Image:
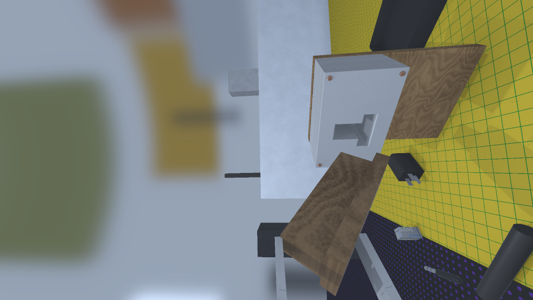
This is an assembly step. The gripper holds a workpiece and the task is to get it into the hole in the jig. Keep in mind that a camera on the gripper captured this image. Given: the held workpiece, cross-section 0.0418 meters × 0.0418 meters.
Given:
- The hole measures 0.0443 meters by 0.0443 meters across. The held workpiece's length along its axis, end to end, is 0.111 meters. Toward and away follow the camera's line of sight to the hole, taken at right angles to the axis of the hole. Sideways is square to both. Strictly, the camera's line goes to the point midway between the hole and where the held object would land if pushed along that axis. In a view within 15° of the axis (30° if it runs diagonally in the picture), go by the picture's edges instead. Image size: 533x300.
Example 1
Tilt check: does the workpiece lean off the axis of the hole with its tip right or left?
Right
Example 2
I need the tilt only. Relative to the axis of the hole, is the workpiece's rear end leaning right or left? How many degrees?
28° left
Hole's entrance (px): [353, 132]
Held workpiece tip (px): [360, 166]
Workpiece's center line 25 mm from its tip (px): [352, 181]
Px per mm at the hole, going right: 0.9
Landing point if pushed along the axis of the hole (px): [344, 135]
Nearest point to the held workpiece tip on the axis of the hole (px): [370, 162]
